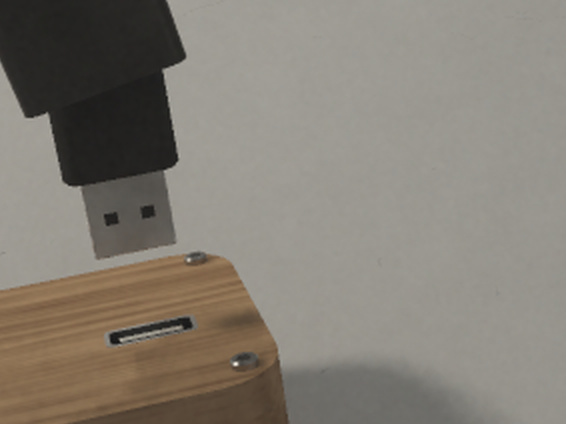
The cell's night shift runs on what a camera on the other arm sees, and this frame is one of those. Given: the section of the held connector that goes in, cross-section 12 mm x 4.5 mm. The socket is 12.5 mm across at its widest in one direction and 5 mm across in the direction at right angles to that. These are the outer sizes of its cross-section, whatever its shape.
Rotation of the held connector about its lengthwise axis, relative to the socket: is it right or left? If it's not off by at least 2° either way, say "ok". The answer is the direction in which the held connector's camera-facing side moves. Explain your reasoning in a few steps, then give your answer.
Across its tip, its midline runs from (94,256) to (175,239)
Matched to the socket, that would run from (94,256) to (175,239)
So it's rolled about 0°
=> ok
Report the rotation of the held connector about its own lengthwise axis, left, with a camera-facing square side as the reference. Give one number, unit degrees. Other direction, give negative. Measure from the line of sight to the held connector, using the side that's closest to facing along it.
-3
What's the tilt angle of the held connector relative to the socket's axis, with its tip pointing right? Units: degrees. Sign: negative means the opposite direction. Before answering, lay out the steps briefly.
Tip at (135,247)
20 mm back along its center line: (109,115)
If it were straight, that would be at (110,115)
The difference has a component of 0.7 px left
At about 7.17 px/mm, that's 0.7 / 7.17 = 0.1 mm
Its rear end leans asin(0.1 / 20) = 0° that way
=> 0
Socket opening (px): (150,331)
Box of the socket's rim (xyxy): [108, 316, 194, 346]
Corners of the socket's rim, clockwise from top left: (108,333), (189,316), (194,328), (111,346)
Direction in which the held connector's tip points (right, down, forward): [0.13, 0.93, 0.33]
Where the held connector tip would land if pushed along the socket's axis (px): (151,331)
